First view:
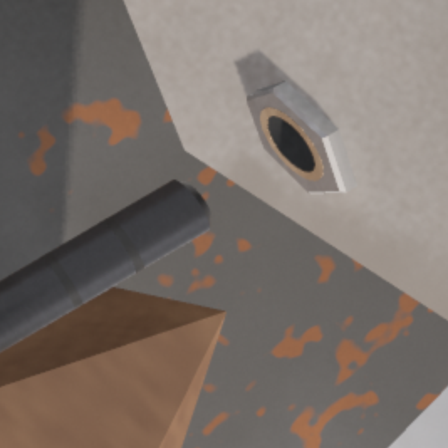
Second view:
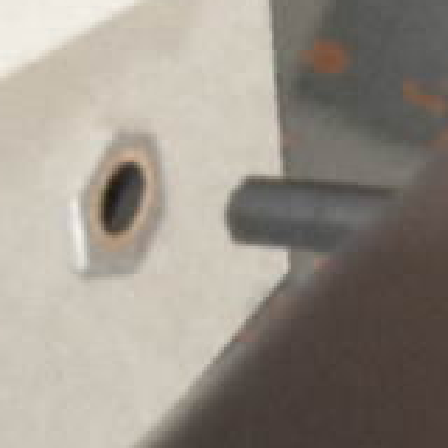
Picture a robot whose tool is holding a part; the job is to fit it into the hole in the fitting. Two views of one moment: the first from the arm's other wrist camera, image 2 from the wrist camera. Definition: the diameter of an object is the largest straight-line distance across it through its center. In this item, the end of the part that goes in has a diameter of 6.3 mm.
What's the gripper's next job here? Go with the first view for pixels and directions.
It's lined up and straight, so slide it straight in.
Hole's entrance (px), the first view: [290, 143]
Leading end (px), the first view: [197, 200]
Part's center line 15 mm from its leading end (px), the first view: [77, 271]
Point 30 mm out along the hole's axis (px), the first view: [50, 283]
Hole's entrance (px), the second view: [122, 198]
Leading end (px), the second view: [236, 208]
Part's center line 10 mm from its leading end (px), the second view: [337, 218]
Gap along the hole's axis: 11.8 mm
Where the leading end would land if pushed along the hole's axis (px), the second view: [121, 197]
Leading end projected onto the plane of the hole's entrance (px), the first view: [292, 145]
